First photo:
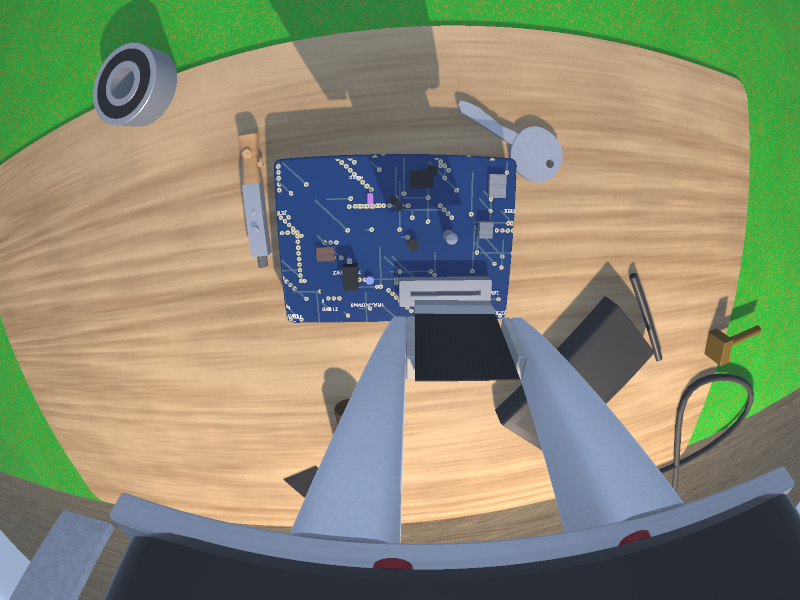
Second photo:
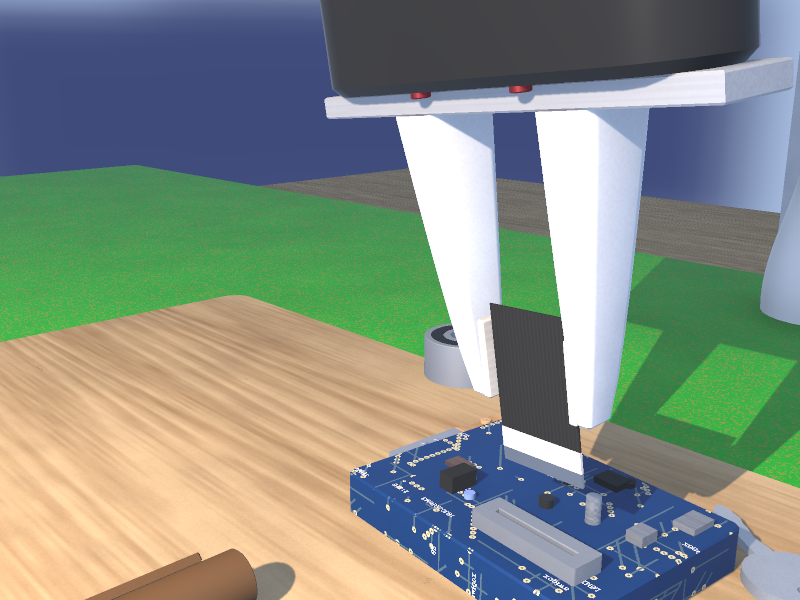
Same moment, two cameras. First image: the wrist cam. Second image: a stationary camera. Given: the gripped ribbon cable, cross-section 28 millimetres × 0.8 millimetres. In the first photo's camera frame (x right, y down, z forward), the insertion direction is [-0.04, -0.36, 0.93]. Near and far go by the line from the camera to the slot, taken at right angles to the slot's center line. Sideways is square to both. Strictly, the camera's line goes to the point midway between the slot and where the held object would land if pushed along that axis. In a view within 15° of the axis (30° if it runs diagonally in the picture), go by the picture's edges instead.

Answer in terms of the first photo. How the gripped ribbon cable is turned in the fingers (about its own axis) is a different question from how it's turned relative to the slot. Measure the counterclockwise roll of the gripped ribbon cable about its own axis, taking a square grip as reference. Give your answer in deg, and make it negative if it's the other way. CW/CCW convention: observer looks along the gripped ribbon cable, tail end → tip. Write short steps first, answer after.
Across its tip, its midline runs from (415, 300) to (488, 301)
Square in the fingers, that would run from (415, 300) to (488, 301)
So it's rolled about 0°
Answer: 0
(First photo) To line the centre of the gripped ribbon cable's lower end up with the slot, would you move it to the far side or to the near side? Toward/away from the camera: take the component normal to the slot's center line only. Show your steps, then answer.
The first photo: tip at (452, 301), slot at (446, 293)
The second photo: tip at (543, 472), slot at (534, 530)
Let g be the gap along the axis, d the offset away from the first photo's camera, and s the offset to the right in the first photo
s ≈ 0.9 mm
In the first photo it looks 3.6 mm out along the axis: 0.37 g + 0.93 d - 0.01 s = 3.6
In the second photo it looks 15.2 mm out along the axis: 0.87 g - 0.48 d - 0.14 s = 15.2
Solving: g = 16.2 mm, d = -2.6 mm
Answer: Far side
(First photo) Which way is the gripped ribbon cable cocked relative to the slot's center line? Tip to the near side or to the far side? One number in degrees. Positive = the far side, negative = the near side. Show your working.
Tip at (452, 301)
30 mm back along its center line: (462, 347)
If it were straight, that would be at (470, 337)
The difference has a component of 5.5 px to the far side
At about 2.93 px/mm, that's 5.5 / 2.93 = 1.9 mm
Its tail end leans asin(1.9 / 30) = 4° that way, so its tip points to the near side
Answer: -4
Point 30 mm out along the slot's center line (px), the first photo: (460, 323)
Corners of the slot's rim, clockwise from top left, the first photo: (410, 291), (480, 290), (480, 294), (410, 295)
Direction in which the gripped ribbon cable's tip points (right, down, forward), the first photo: [0.03, -0.46, 0.89]
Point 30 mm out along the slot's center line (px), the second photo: (538, 428)
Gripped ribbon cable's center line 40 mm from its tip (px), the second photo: (530, 331)
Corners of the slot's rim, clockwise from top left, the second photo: (494, 510), (499, 508), (577, 552), (572, 555)
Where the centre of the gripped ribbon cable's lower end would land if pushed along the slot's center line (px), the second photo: (540, 526)
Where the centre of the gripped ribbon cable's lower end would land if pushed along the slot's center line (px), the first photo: (445, 286)
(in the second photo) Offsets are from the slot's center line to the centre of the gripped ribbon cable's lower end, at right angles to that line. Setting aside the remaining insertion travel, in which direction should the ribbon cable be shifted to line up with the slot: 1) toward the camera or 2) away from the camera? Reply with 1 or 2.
1
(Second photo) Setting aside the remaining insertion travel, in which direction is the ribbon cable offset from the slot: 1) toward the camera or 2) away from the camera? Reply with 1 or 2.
2
